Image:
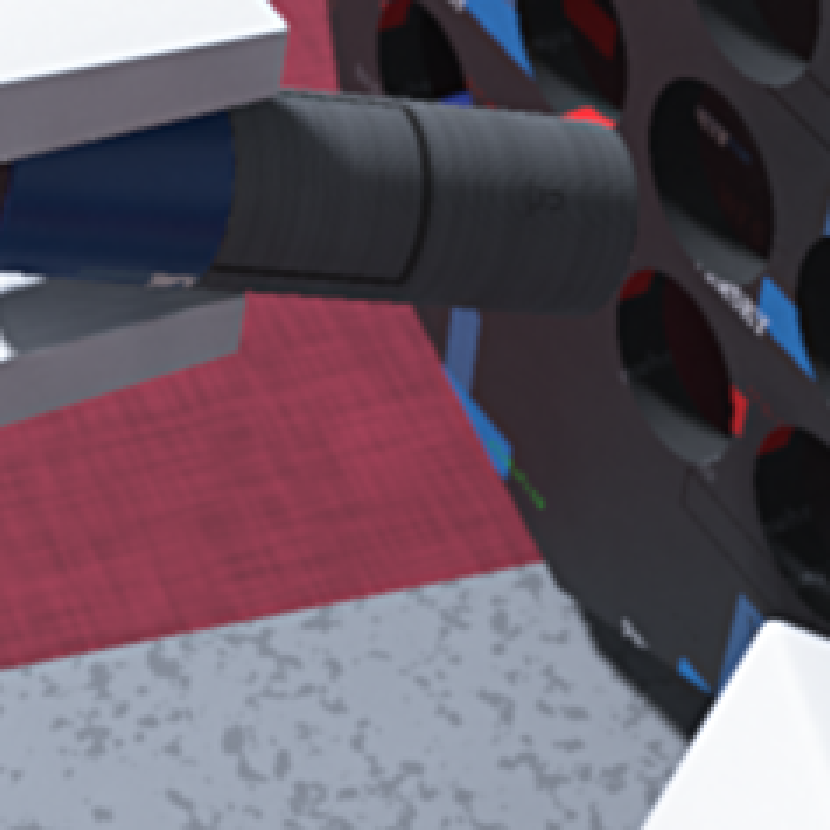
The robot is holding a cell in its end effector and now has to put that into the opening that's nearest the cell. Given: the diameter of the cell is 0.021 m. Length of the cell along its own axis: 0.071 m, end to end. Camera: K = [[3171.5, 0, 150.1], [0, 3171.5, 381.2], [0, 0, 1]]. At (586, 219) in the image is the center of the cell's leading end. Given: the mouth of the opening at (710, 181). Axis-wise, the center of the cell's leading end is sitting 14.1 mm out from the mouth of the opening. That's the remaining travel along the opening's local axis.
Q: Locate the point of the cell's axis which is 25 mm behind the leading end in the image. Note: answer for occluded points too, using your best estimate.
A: (379, 200)
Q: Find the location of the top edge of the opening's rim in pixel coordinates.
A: (674, 78)
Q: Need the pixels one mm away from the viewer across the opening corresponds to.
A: 4.8
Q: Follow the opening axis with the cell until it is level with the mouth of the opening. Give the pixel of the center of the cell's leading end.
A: (696, 181)
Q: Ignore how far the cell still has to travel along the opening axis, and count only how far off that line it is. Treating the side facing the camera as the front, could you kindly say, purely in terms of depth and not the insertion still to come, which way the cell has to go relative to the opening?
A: Toward the front
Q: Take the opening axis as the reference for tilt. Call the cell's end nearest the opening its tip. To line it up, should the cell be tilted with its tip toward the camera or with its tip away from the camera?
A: Tilt it 6° with its tip toward the camera.
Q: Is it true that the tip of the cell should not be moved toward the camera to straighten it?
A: No
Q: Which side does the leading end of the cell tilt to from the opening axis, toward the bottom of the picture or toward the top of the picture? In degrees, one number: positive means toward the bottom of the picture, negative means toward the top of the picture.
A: 20
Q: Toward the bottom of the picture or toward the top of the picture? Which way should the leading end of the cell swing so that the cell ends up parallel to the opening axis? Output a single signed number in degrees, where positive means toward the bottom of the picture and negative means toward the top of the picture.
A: -20
